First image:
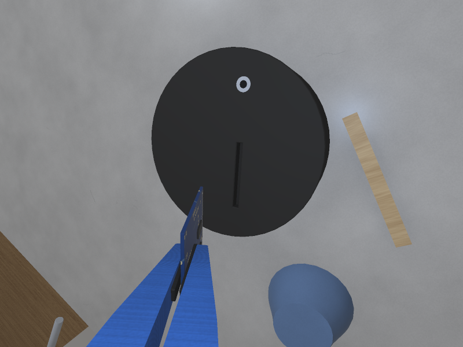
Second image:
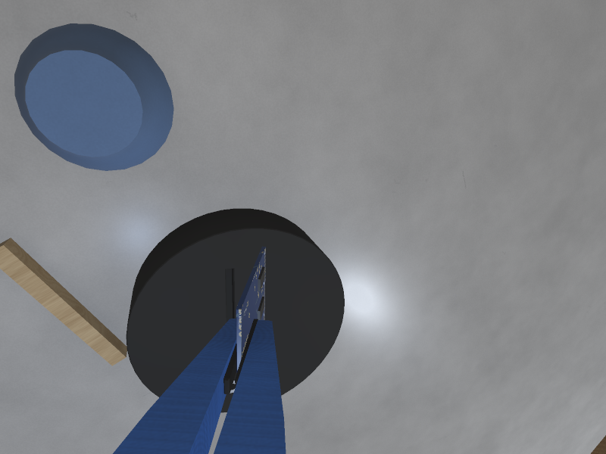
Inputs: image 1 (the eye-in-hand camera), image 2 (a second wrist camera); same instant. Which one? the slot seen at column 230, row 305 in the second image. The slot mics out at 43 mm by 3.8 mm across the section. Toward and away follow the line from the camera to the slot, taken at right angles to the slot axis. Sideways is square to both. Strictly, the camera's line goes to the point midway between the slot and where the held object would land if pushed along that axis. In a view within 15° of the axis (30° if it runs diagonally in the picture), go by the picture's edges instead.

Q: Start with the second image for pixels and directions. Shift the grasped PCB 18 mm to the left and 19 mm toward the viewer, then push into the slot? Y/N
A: No. That move goes the wrong way. Tilt the grasped PCB's rear end 20° to the right and 10° away from the viewer, pivoting on its leading end. Shift the grasped PCB 18 mm to the left and 19 mm away from the viewer. Then guide it straight in.
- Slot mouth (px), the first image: (237, 176)
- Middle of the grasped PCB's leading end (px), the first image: (201, 218)
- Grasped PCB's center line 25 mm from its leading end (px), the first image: (194, 240)
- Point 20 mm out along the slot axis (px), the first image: (224, 183)
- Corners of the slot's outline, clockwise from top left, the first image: (236, 142), (242, 143), (237, 207), (232, 206)
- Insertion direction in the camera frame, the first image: [0.40, -0.20, 0.90]
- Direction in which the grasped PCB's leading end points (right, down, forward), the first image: [0.03, -0.30, 0.95]
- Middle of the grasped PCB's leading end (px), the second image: (263, 287)
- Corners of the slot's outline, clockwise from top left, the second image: (225, 269), (233, 269), (234, 337), (227, 338)
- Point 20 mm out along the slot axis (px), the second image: (237, 327)
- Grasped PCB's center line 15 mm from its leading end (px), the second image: (258, 304)
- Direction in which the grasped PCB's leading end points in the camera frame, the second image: [0.03, -0.30, 0.95]
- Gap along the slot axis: 24 mm
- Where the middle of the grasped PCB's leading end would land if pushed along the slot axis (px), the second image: (252, 264)
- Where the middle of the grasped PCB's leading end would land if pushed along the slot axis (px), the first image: (219, 206)

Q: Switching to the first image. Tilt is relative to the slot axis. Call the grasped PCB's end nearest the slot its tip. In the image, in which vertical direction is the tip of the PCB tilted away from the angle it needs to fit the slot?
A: Up

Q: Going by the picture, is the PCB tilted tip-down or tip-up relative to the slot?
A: tip-up
